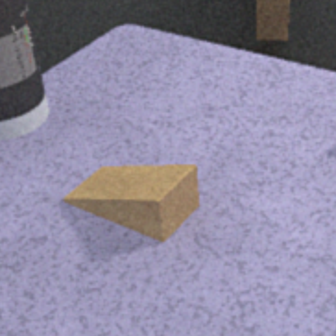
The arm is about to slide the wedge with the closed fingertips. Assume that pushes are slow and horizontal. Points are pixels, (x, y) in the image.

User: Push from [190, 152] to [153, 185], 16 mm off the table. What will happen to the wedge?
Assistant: It slides, and turns clockwise by about 20° (seen from above).
